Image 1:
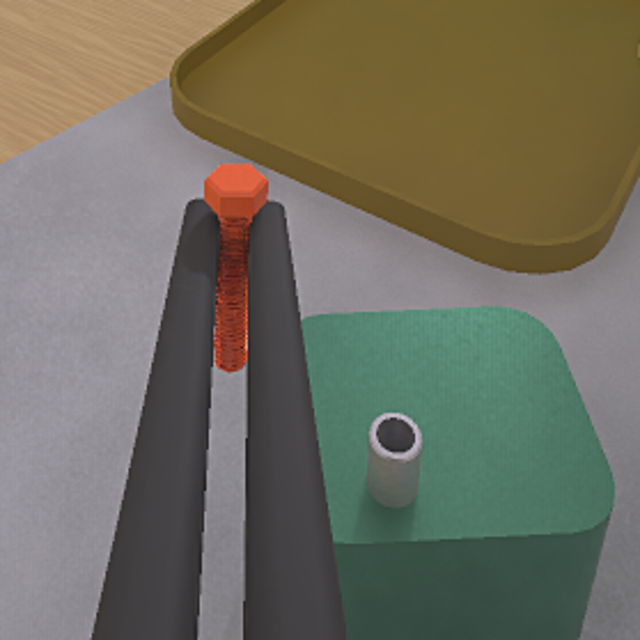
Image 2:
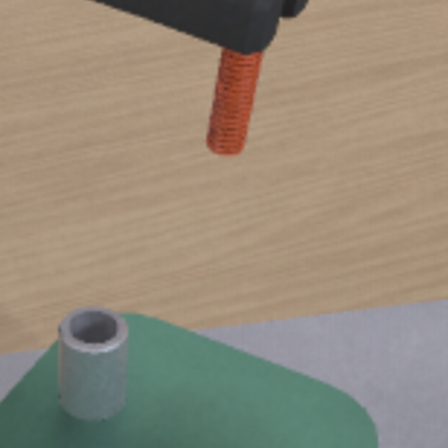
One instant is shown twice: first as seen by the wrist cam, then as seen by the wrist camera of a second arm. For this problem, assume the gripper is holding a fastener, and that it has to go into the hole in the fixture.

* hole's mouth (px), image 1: (395, 435)
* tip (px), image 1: (230, 360)
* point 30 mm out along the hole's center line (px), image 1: (404, 320)
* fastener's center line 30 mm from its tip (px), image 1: (234, 223)
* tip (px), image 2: (224, 144)
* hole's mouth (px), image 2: (93, 327)
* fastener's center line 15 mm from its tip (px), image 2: (240, 64)
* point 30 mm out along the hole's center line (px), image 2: (96, 153)
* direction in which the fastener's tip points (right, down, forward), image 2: [-0.06, 0.73, 0.68]
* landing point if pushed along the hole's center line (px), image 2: (217, 228)
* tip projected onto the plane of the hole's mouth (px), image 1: (232, 418)
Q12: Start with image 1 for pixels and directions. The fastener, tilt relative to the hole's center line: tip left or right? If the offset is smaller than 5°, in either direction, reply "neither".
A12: neither
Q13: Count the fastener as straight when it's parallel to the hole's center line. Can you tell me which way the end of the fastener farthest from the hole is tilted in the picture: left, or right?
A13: Right
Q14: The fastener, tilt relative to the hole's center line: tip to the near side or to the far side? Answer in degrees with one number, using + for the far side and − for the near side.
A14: -7
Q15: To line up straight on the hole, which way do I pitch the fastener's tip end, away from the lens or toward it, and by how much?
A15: Away from the lens, 7°
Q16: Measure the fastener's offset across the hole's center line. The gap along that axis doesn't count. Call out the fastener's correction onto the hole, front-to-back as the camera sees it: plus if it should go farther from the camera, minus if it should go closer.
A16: -1.7 mm
